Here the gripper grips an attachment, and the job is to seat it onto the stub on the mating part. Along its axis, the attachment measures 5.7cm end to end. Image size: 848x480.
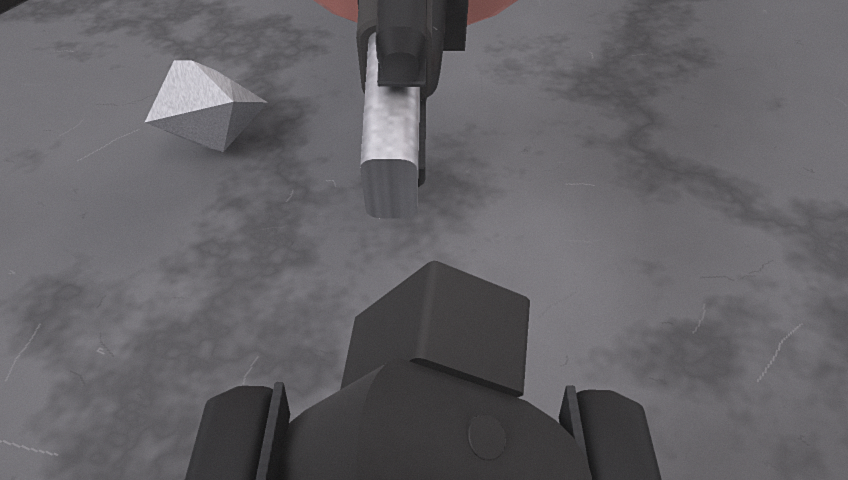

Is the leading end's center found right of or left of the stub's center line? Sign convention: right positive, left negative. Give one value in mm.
6

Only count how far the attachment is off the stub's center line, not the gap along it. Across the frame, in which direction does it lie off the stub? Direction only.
right

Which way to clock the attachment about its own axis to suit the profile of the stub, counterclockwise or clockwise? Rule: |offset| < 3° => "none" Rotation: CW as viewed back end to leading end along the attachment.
Counterclockwise

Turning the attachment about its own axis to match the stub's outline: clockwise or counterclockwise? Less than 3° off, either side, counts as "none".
Counterclockwise

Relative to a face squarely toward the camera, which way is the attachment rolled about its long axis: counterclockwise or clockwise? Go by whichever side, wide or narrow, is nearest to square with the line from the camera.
Clockwise

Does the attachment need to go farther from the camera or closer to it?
Farther from the camera, by 1 mm.

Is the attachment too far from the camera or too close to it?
Too close to the camera, by 1 mm.

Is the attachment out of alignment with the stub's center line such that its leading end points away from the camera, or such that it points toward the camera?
Away

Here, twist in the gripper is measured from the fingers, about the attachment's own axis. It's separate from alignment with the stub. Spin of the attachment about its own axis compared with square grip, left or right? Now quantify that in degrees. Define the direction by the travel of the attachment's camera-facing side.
Right, 29.2°
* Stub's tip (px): (390, 190)
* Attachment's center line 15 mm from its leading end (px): (420, 430)
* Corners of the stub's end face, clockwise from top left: (358, 158), (417, 159), (417, 218), (366, 218)
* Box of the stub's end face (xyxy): [358, 158, 417, 218]
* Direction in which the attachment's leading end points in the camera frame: [0.14, -0.85, 0.51]
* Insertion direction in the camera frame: [0.01, -0.88, 0.48]
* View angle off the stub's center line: 57.4°
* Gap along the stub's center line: 17 mm
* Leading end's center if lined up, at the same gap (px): (385, 310)
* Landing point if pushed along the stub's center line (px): (437, 187)
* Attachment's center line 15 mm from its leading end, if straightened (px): (437, 432)
